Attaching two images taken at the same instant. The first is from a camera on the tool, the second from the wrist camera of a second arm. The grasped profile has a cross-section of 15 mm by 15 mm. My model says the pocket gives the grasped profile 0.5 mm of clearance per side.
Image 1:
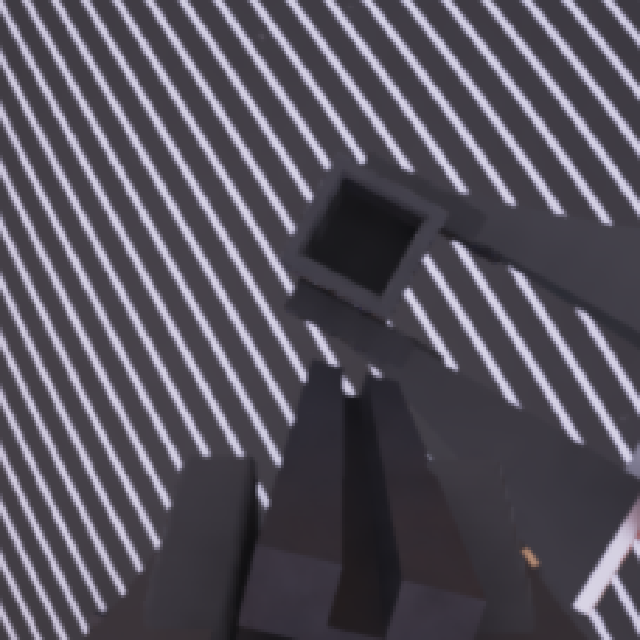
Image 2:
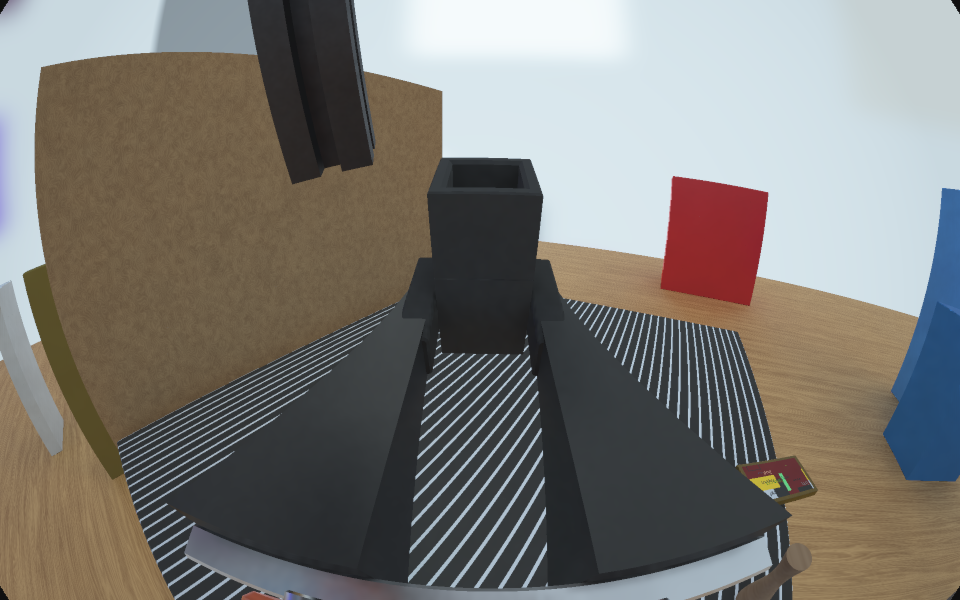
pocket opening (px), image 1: (363, 236)
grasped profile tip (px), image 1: (343, 412)
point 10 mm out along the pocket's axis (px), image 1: (363, 230)
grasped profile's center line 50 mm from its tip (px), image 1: (343, 479)
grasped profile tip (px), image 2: (336, 160)
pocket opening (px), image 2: (485, 172)
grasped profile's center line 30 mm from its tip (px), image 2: (306, 8)
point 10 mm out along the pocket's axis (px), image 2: (486, 128)
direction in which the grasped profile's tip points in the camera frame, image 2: [0.05, 0.72, 0.69]
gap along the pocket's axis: 8 mm
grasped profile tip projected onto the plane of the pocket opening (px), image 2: (343, 197)
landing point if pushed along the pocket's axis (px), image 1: (344, 408)
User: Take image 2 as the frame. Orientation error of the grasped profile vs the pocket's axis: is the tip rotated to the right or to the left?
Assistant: right
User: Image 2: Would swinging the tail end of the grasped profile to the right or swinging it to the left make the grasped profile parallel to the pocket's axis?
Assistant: right
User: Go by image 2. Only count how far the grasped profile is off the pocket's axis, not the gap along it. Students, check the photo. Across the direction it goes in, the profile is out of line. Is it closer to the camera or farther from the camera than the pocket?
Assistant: Closer
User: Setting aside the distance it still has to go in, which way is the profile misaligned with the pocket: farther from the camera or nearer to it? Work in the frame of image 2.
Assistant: Nearer
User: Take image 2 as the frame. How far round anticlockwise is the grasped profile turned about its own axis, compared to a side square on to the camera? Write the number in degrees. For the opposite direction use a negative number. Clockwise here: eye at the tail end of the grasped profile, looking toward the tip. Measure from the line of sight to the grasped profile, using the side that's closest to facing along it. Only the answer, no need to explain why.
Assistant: -12
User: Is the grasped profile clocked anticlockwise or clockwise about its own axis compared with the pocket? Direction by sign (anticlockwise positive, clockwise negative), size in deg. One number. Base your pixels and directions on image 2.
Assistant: 14
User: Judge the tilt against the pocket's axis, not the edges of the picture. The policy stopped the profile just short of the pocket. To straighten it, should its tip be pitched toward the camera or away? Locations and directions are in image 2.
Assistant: Its tip should be pitched toward the camera.
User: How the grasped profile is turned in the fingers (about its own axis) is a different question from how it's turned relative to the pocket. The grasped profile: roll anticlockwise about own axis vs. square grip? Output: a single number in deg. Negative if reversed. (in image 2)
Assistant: -14
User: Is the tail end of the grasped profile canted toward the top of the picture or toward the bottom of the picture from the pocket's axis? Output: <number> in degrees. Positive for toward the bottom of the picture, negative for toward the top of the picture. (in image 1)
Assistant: 4
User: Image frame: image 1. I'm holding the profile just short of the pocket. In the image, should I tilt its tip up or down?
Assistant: Down
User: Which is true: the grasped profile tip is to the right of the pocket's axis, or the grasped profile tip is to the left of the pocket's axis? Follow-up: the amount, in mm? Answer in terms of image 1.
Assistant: left, 3 mm
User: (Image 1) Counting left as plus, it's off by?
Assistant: 3 mm
